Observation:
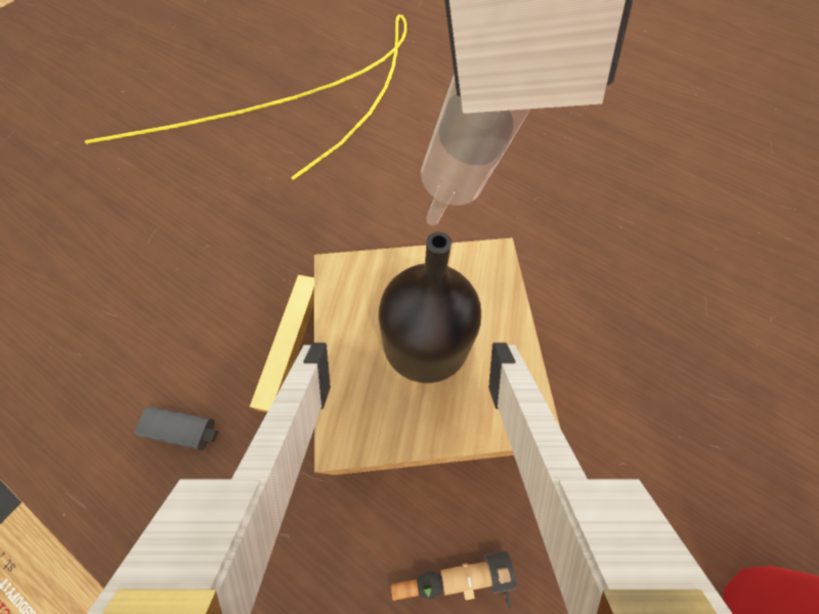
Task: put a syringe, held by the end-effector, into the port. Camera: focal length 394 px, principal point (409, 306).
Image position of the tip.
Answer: (432, 220)
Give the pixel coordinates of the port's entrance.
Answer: (439, 241)
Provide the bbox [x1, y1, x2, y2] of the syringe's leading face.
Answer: [426, 214, 438, 225]
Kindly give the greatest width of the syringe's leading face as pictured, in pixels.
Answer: 12 px
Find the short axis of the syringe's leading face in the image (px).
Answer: 10 px
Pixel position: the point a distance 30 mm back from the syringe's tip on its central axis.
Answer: (465, 149)
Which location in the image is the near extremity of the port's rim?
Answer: (438, 248)
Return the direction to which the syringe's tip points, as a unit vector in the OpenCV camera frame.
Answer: [-0.20, 0.33, 0.92]
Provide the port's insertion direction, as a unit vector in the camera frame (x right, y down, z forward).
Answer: [0.00, 0.41, 0.91]
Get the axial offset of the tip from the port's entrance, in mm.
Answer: 10.5 mm
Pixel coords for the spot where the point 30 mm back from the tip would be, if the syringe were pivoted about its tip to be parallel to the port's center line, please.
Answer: (439, 138)
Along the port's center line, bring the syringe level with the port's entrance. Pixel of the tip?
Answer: (430, 240)
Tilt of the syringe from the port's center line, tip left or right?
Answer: left
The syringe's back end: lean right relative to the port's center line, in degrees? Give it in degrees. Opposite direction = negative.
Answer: 12
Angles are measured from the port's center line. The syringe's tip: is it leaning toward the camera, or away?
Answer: away
